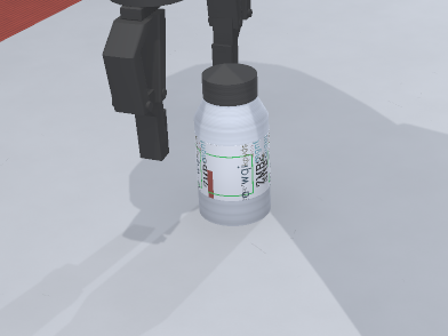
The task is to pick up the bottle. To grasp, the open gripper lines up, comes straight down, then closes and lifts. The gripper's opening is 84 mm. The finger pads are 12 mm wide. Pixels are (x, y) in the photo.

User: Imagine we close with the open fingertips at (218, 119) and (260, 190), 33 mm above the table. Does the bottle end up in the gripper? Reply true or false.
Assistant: true
